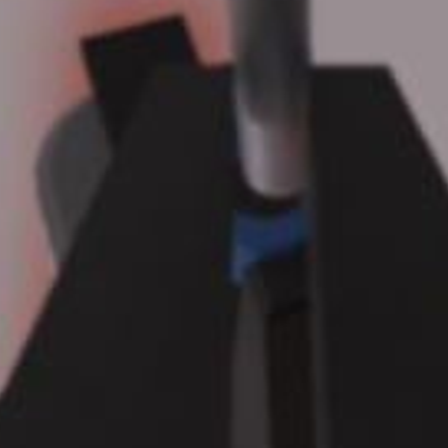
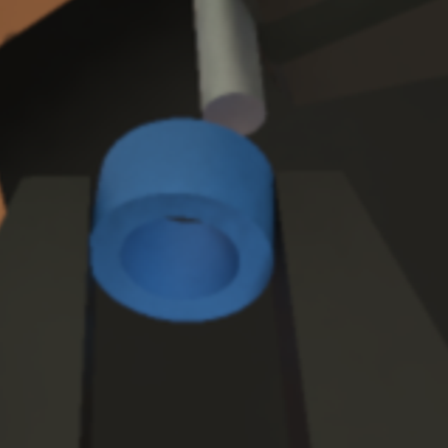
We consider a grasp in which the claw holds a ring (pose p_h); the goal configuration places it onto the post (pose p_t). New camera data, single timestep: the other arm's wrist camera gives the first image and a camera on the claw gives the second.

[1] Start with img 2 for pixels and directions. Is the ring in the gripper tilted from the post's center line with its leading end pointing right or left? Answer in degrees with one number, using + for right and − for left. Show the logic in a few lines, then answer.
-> Leading end at [187, 183]
10 mm back along its center line: [180, 255]
If it were straight, that would be at [191, 261]
The difference has a component of 10.9 px left
At about 10.61 px/mm, that's 10.9 / 10.61 = 1.0 mm
Its rear end leans asin(1.0 / 10) = 6° that way, so its leading end points right
=> 6
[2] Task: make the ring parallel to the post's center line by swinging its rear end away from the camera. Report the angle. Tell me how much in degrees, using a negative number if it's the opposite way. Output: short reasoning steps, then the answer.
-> If it were straight, the ring would be seen about 48° from end-on
It's seen about 43° from end-on
Its rear end leans 48 - 43 = 5° toward the camera, so its leading end points away from the camera
=> 5
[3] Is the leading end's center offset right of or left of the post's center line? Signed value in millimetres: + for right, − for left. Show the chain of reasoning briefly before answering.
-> Leading end at [187, 183], post at [234, 115]
Gap along the axis ≈ 9.7 mm
Pushed straight on, it lands at [183, 115]
Its miss has a component of 50.0 px left
Scale that way ≈ 9.43 px/mm
Offset = 50.0 / 9.43 = 5.3 mm
=> -5.3
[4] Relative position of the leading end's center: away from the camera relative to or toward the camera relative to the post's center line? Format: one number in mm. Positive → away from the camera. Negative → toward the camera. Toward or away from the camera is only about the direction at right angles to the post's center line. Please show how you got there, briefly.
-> Img 2: leading end at [187, 183], post at [234, 115]
Img 1: leading end at [263, 166], post at [279, 164]
Let g be the gap along the axis, d the offset away from img 2's camera, and s the offset to the right in img 2
s ≈ -5.3 mm
In img 2 it looks 6.4 mm out along the axis: 0.71 g + 0.71 d + 0.02 s = 6.4
In img 1 it looks -1.6 mm across the axis (right is positive): 0.98 d + 0.2 s = -1.6
Solving: g = 9.7 mm, d = -0.6 mm
=> -0.6
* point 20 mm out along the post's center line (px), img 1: [286, 255]
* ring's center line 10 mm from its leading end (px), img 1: [257, 204]
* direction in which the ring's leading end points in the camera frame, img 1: [0.07, -0.54, -0.84]
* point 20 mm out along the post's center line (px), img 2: [248, 263]
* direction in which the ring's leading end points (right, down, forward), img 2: [0.07, -0.62, 0.78]
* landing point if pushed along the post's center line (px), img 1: [259, 118]
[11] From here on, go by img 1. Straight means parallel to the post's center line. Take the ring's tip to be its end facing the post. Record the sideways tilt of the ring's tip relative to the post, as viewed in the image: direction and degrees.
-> Right, 6°
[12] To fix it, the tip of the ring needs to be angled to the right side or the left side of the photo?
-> It needs to be angled to the left side.
